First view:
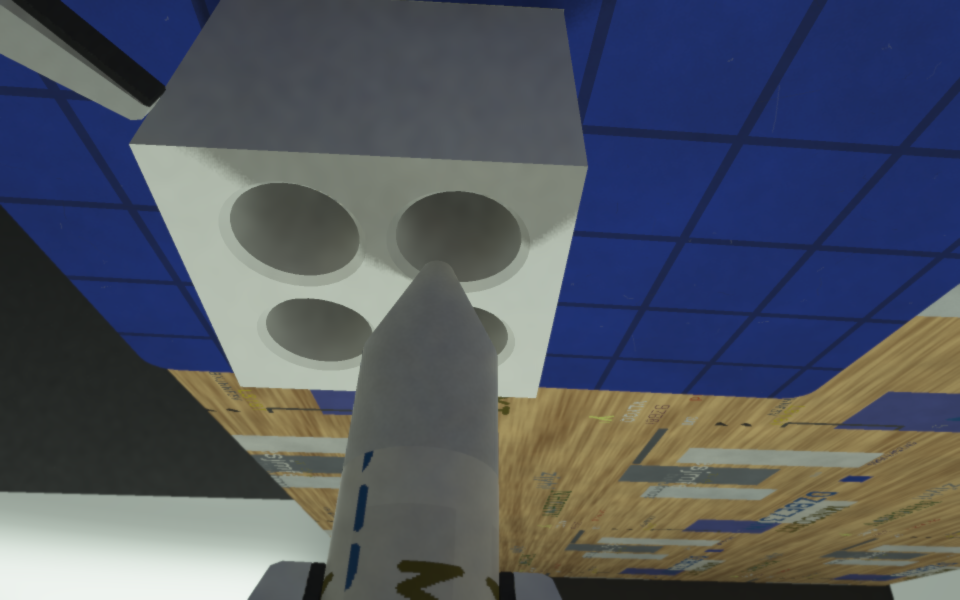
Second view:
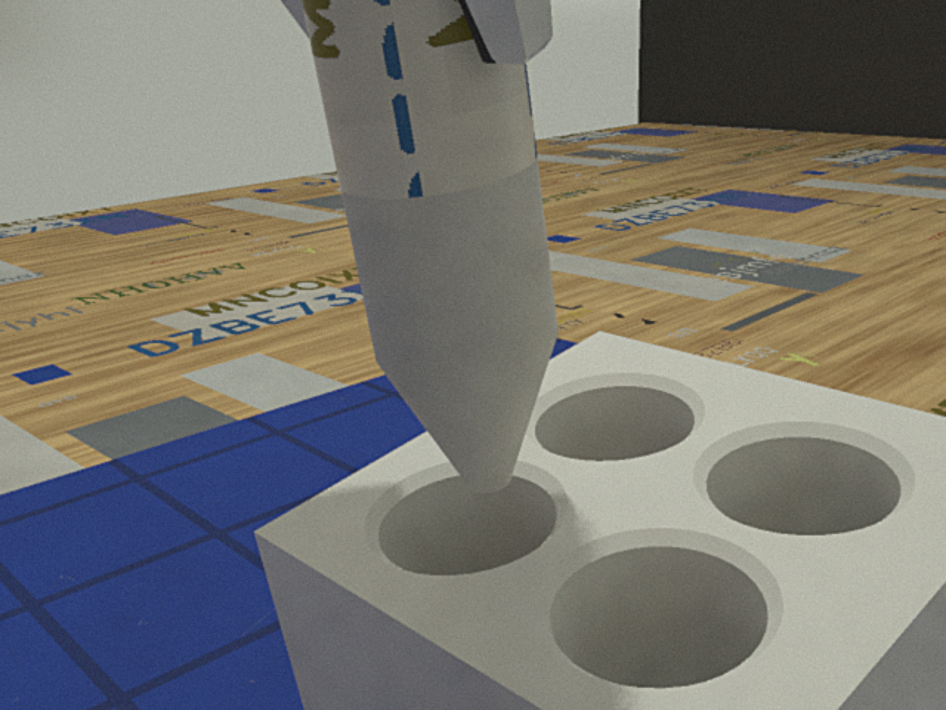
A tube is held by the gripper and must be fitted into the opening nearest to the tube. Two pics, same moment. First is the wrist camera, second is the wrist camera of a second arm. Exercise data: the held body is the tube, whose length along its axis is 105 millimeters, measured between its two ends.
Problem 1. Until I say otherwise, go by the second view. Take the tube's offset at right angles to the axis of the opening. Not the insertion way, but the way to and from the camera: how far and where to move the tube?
2.1 mm farther from the camera
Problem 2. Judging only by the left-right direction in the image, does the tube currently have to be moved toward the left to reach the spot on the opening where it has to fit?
Yes
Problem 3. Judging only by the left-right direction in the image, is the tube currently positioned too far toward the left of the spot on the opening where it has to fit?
No
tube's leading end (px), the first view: (437, 270)
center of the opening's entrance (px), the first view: (458, 246)
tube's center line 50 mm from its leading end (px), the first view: (421, 472)
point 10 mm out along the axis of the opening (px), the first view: (456, 277)
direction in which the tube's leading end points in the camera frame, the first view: [0.01, -0.76, 0.65]
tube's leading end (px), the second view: (489, 481)
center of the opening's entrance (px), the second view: (465, 511)
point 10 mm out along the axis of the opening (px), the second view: (456, 459)
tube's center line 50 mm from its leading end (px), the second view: (440, 181)
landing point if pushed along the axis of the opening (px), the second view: (494, 513)
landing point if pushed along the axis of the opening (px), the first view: (439, 252)
